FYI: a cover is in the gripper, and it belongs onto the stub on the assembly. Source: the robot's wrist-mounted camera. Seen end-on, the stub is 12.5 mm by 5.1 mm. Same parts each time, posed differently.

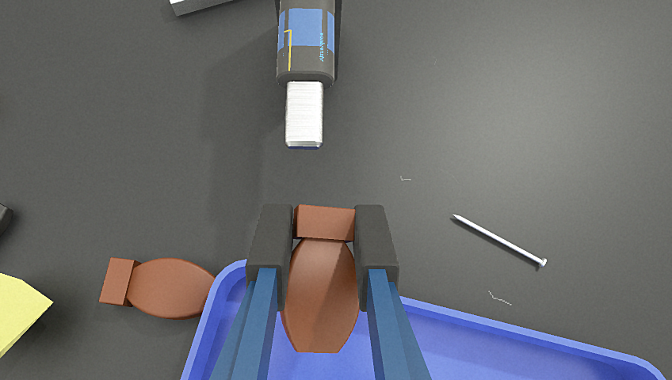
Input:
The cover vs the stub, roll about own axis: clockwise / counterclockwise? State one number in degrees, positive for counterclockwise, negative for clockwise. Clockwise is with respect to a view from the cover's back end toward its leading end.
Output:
-11.1
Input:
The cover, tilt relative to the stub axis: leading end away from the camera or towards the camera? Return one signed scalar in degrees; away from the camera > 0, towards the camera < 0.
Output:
-7.6
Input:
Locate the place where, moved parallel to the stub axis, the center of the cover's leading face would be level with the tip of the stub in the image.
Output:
[325, 150]
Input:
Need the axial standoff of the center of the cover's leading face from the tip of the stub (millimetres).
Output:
19.6 mm

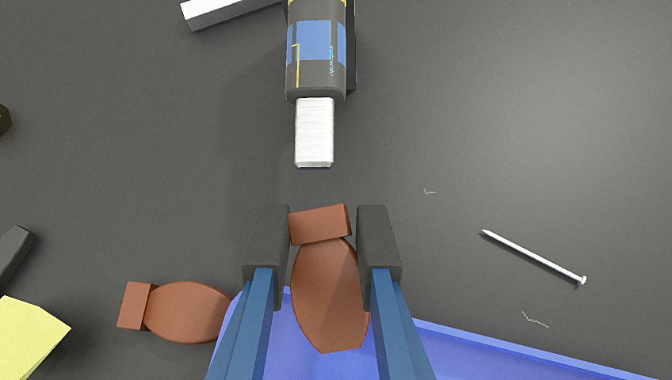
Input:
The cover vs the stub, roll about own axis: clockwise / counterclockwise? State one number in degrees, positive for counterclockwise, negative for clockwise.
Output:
+5.7
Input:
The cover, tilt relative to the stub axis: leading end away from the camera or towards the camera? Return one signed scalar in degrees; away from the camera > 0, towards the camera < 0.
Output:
-10.8
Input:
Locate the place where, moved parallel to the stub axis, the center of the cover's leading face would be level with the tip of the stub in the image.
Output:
[317, 177]
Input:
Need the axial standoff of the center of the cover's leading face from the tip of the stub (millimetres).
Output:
10.7 mm

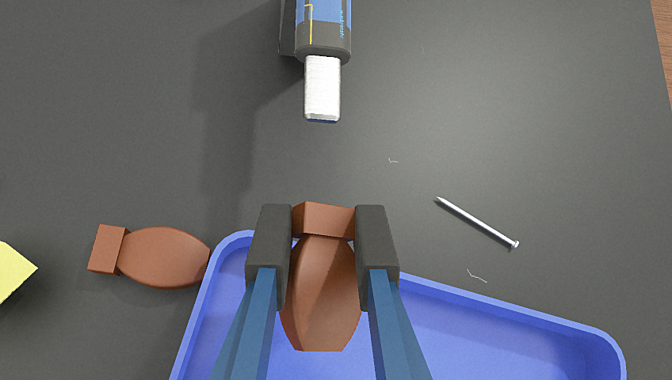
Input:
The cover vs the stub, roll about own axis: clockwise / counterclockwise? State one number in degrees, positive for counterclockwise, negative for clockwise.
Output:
-17.8
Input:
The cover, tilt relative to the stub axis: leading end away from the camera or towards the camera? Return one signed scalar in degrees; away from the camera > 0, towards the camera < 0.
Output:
-1.3
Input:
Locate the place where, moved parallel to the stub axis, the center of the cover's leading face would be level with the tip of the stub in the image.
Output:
[325, 122]
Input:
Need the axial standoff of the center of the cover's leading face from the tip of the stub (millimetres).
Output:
29.0 mm

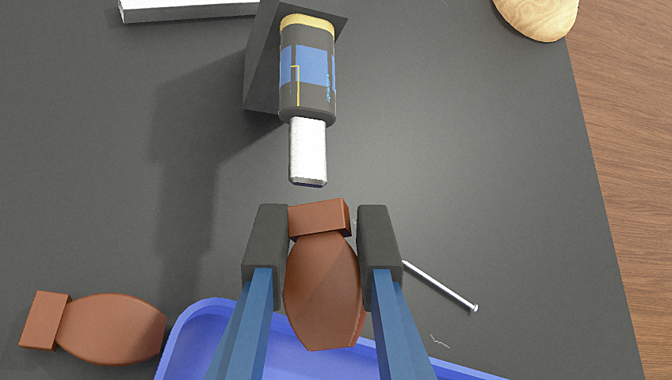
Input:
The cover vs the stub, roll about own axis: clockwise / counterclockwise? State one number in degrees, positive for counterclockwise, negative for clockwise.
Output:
+33.1
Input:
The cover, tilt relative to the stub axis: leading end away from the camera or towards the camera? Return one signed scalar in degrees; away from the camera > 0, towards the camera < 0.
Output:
-1.4
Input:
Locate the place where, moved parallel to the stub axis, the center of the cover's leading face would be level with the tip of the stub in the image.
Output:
[317, 187]
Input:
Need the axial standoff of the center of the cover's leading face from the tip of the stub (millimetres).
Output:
6.6 mm

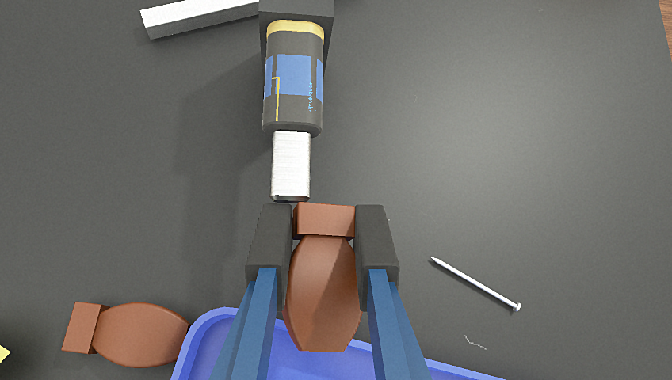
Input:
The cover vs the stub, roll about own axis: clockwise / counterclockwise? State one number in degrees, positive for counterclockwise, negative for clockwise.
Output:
-7.7
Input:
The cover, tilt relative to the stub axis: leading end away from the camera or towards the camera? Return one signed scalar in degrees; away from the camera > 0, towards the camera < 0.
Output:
-1.5
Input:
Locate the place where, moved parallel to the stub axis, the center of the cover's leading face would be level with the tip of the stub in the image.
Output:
[323, 203]
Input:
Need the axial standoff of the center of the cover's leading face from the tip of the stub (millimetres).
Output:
1.4 mm

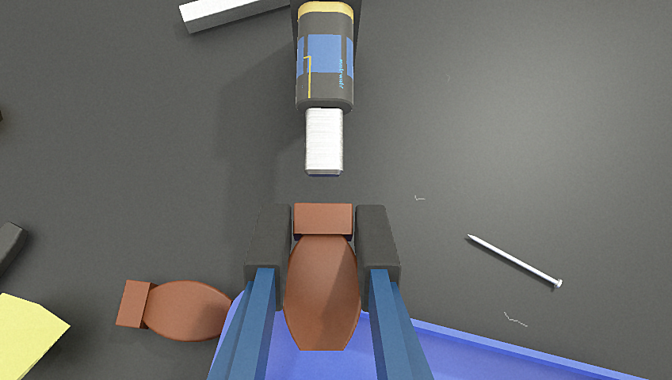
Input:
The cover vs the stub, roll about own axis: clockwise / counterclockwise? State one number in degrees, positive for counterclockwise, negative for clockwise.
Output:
0.0
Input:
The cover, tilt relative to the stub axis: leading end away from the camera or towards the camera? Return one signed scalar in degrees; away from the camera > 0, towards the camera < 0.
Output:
0.0
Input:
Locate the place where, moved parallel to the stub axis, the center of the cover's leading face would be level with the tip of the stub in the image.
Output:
[323, 175]
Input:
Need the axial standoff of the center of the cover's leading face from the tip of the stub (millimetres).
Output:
10.6 mm
